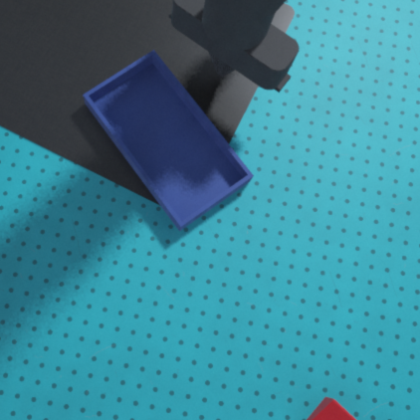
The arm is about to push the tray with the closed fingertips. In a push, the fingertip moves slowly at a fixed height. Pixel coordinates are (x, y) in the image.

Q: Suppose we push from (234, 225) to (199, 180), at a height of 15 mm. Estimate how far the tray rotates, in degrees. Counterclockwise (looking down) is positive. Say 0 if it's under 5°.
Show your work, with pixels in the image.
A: In the image, it goes mostly up.
The center of mass is at (166, 139).
The push's line passes through the center of mass.
Pushing up, through the center of mass, slides it with almost no turn.
Answer: 0
